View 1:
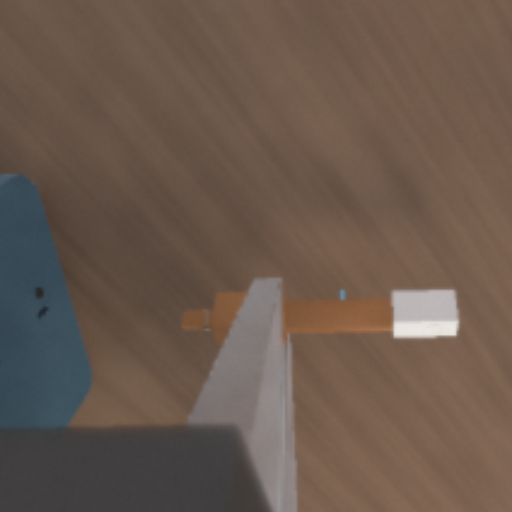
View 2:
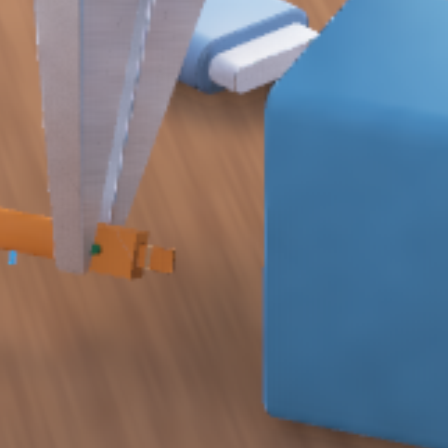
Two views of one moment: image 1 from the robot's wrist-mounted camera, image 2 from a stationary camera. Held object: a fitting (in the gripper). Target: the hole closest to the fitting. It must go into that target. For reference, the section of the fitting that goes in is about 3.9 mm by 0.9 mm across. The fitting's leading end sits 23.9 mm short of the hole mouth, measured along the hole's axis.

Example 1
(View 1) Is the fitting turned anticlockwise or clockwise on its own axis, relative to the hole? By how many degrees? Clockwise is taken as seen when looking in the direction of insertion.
Hard to tell from this view: somewhere between 16° clockwise and 30° anticlockwise. A closer look or another angle would help.
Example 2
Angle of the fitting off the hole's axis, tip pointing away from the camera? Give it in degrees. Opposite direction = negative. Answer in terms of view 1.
0
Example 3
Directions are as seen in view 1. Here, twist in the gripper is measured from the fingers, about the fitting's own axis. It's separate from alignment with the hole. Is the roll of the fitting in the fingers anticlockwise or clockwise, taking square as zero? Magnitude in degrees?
Unclear from this view: probably between 9° clockwise and 37° anticlockwise. I'd look again from closer, or from another side.
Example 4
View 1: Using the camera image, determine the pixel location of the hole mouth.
(44, 311)
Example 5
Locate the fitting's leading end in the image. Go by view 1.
(183, 319)
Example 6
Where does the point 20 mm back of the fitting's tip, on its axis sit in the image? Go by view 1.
(300, 316)
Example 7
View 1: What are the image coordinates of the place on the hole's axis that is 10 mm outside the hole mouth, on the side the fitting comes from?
(101, 309)
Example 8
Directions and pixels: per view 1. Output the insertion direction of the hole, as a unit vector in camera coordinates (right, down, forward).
[-1.00, 0.03, 0.04]
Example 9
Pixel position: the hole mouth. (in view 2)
(311, 300)
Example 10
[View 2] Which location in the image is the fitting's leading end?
(173, 262)
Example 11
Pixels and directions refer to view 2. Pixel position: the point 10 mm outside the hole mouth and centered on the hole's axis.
(251, 288)
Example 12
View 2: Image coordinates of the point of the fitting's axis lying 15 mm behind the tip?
(86, 245)
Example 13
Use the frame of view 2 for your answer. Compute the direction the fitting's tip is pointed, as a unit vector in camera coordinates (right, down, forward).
[0.96, 0.19, -0.21]
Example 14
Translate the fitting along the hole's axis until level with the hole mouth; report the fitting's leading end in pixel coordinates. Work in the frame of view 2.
(315, 289)
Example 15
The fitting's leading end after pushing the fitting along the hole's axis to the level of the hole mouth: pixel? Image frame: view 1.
(44, 323)
